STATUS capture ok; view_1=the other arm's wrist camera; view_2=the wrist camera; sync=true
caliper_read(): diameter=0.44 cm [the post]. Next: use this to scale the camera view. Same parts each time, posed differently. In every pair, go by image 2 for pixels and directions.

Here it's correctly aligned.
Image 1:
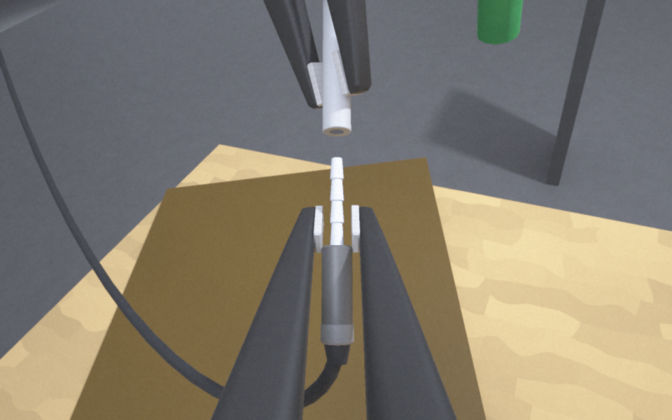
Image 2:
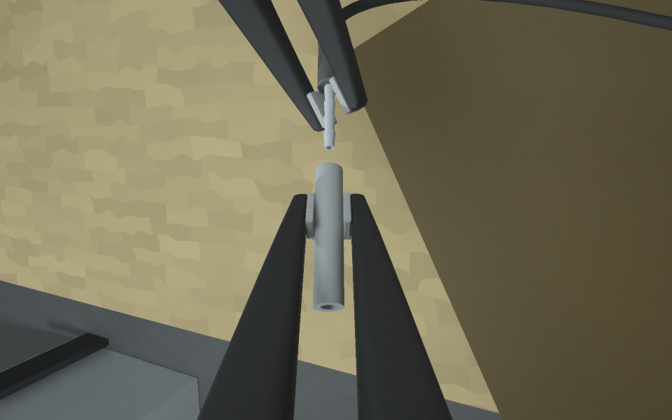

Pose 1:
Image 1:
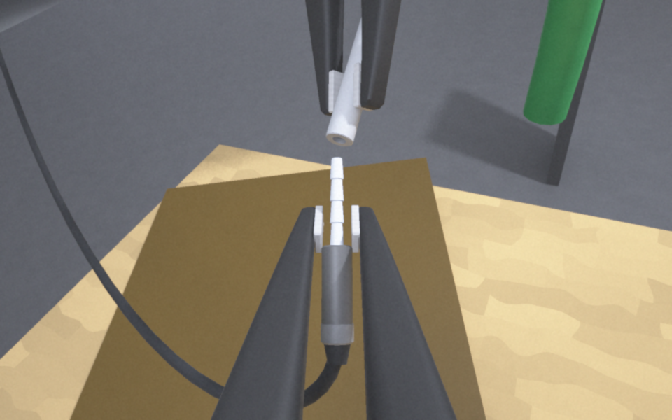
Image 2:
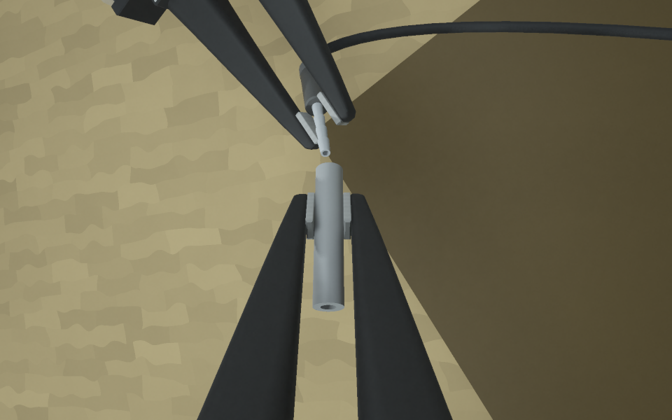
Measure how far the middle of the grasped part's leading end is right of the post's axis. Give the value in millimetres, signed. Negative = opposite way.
0.2
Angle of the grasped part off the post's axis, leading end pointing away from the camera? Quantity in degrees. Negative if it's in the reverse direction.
-13
